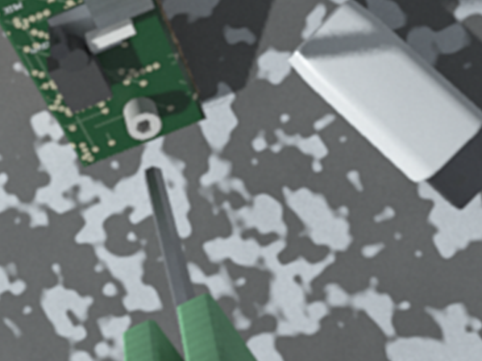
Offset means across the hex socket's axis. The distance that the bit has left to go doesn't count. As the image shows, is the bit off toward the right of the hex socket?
No
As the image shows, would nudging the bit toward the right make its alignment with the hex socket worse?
No
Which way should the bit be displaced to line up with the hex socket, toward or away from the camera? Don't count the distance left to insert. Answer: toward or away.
away
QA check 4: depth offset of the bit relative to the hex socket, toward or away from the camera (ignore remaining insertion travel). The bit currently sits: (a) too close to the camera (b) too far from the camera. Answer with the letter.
a
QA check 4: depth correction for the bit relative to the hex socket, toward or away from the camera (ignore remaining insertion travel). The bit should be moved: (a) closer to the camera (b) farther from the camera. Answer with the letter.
b
